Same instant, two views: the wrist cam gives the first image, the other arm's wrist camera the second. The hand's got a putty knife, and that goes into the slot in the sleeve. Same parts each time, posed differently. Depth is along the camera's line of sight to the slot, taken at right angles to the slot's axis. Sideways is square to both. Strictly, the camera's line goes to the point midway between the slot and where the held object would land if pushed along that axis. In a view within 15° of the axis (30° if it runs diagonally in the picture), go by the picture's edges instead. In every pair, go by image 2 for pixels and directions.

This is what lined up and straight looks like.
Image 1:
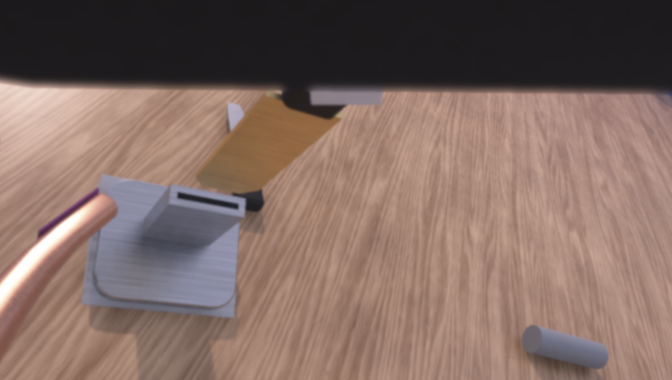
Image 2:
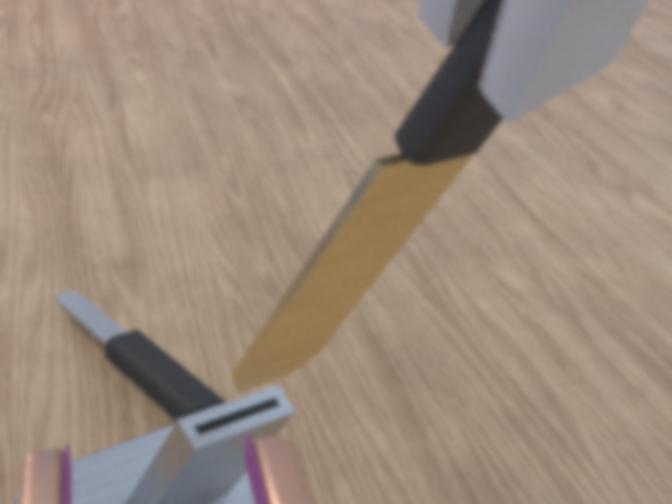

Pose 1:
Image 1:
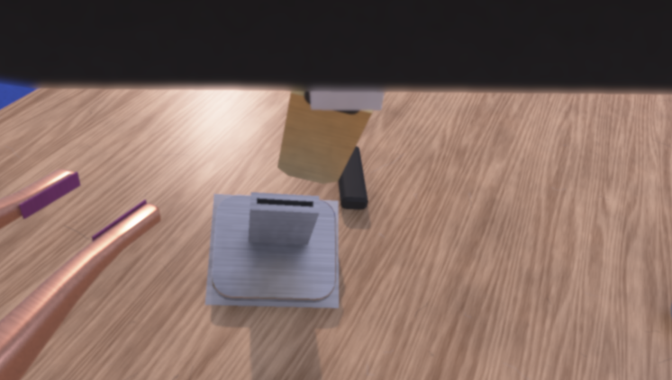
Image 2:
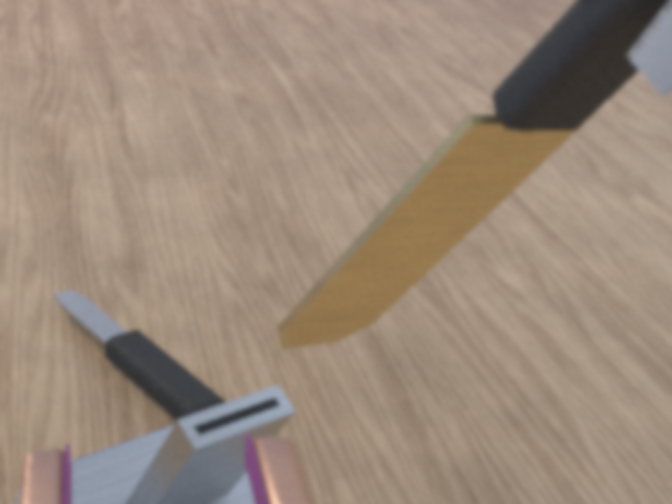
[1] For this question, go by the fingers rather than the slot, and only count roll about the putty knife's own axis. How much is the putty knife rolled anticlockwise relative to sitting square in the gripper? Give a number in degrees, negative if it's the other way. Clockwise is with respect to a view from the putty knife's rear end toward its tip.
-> -9.7

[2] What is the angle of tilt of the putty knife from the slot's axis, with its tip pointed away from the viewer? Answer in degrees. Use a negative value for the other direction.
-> 2.6

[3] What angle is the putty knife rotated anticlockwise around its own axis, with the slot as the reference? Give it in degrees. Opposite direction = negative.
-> -9.9

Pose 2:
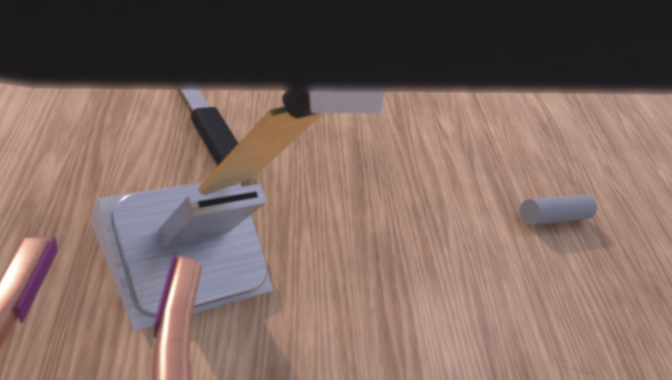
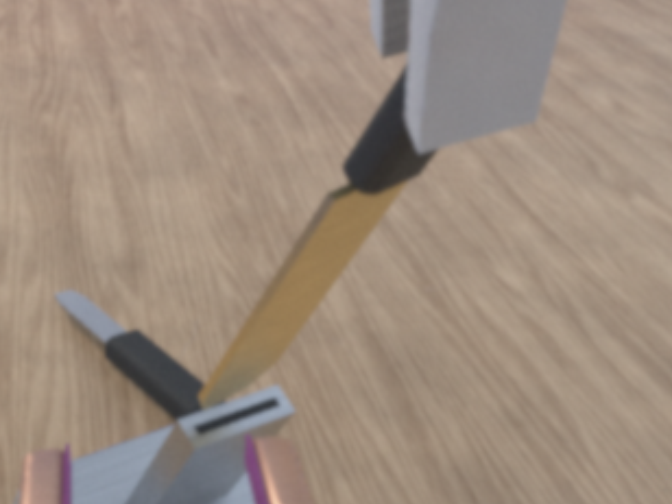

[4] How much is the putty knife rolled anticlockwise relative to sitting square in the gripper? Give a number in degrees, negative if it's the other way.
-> 29.8

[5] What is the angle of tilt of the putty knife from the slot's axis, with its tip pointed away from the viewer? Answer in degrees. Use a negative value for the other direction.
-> -0.3

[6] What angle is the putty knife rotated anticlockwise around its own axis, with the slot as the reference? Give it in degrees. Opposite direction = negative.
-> 8.6

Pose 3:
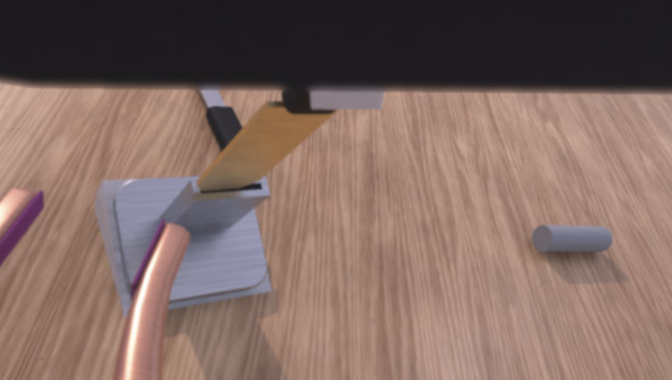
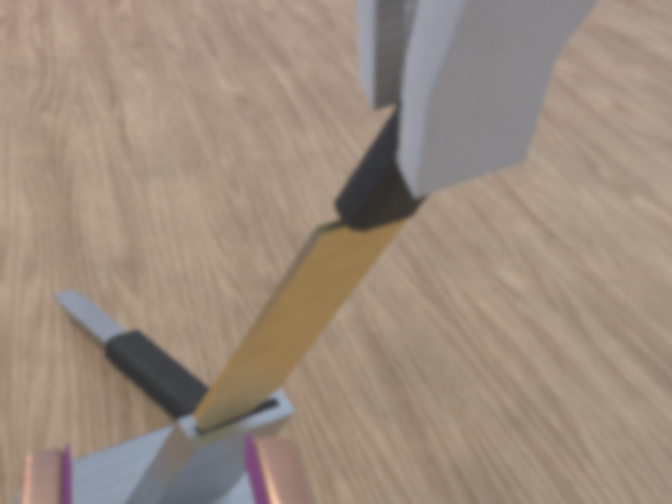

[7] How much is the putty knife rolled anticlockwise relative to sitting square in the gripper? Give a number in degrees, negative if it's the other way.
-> 17.3

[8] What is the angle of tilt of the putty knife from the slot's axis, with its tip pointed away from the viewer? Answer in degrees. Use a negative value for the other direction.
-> 0.0

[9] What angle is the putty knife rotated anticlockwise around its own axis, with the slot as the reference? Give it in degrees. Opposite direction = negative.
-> 1.7

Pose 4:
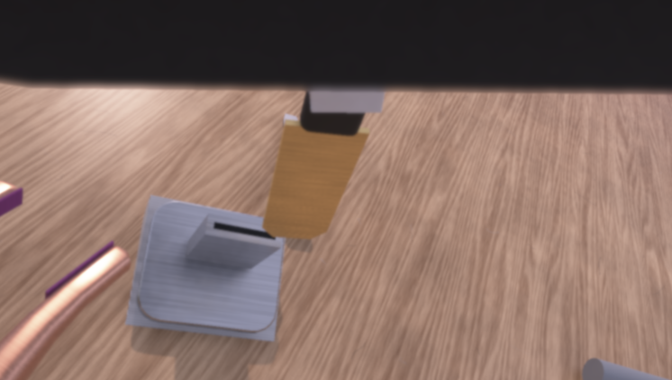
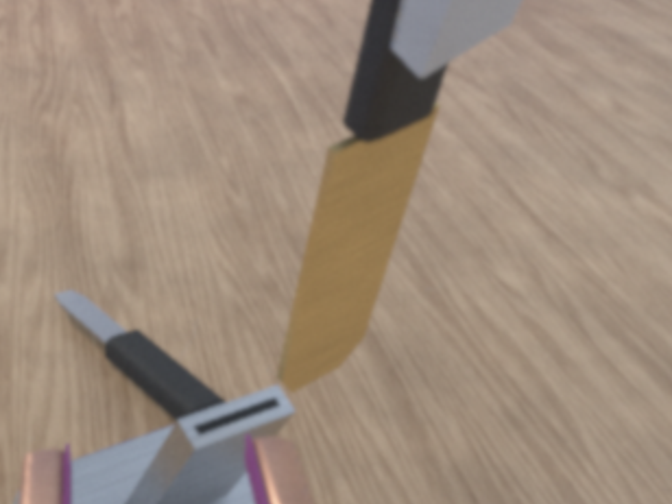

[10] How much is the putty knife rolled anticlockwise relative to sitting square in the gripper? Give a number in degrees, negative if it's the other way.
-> 0.3

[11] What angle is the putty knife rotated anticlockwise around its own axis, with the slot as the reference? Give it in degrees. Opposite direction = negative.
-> 3.2

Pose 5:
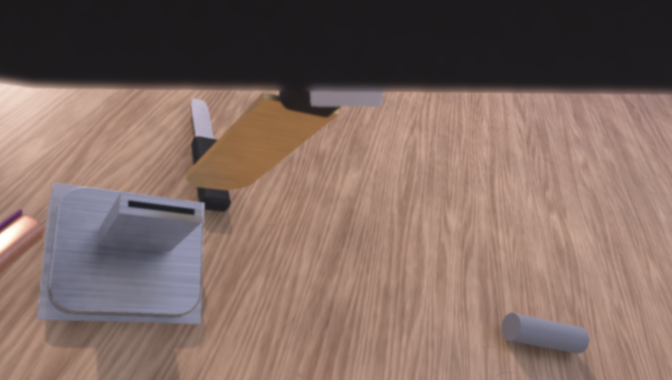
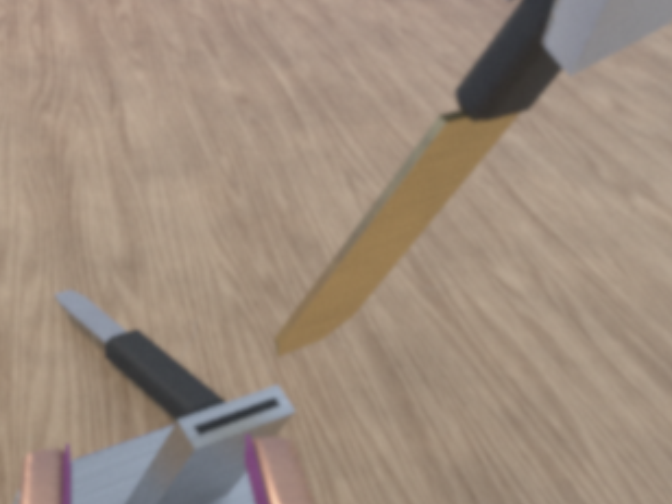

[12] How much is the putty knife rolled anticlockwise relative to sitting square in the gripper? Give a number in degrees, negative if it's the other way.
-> 6.6

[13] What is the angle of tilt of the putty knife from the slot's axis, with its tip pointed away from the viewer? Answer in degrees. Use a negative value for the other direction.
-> -2.2

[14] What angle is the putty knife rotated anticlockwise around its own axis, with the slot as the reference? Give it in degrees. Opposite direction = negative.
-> 3.5
